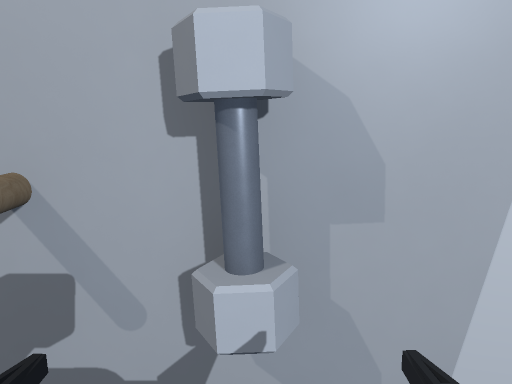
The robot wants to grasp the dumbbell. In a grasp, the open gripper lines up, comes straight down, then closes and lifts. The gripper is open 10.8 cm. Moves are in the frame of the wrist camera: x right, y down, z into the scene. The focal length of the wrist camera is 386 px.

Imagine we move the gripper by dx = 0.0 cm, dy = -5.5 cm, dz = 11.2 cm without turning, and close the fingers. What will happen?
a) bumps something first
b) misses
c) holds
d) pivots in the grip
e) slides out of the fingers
c
